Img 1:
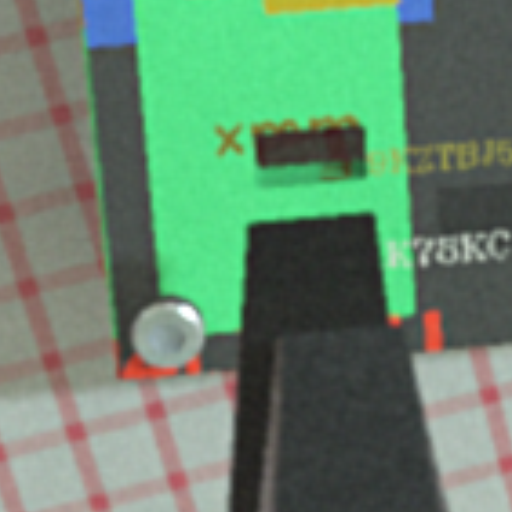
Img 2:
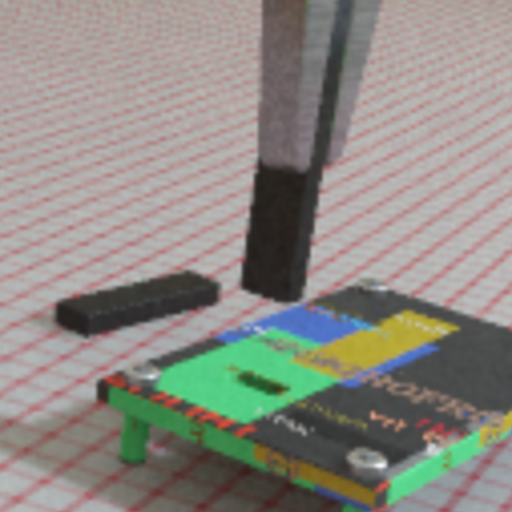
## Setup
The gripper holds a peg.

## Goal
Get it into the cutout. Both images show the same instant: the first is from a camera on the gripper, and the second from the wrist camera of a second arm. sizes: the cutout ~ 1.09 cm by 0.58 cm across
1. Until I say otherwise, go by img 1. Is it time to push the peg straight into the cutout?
Yes. It's lined up and straight, so guide it straight in.
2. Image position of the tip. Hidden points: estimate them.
(313, 244)
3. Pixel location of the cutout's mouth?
(310, 156)
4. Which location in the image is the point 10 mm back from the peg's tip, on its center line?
(315, 308)
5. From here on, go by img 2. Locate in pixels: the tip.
(270, 295)
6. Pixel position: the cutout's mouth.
(258, 383)
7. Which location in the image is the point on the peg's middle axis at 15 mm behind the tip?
(282, 214)
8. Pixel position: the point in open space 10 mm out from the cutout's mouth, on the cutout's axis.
(265, 332)
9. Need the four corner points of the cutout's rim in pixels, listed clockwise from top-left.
(225, 378), (243, 370), (291, 389), (274, 396)
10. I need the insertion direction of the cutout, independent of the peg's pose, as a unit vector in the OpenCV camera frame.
[-0.11, 0.91, 0.40]
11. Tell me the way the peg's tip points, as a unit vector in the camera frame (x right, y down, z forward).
[-0.12, 0.91, 0.39]
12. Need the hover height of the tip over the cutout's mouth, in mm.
17
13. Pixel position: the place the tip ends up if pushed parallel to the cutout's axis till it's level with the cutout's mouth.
(258, 383)
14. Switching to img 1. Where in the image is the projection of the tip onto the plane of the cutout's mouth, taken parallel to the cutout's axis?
(310, 156)
